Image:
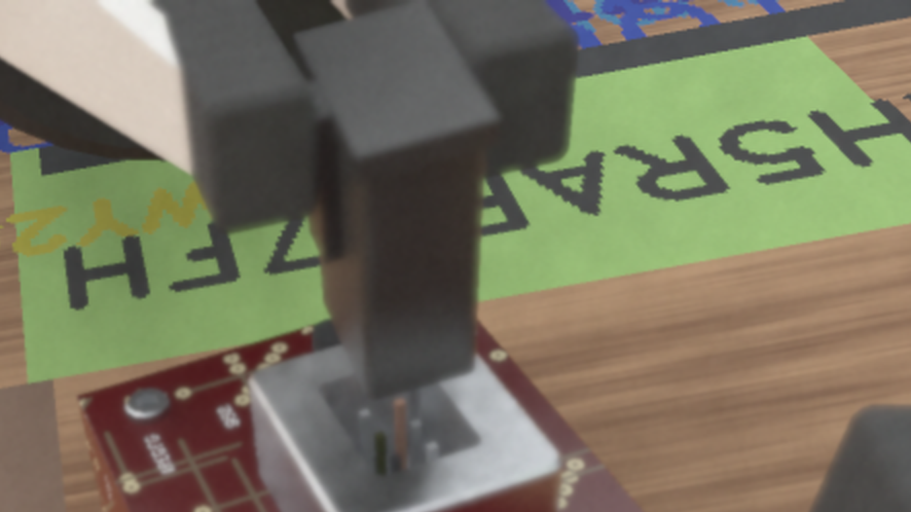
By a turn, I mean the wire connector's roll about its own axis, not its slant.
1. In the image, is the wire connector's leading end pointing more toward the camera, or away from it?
away
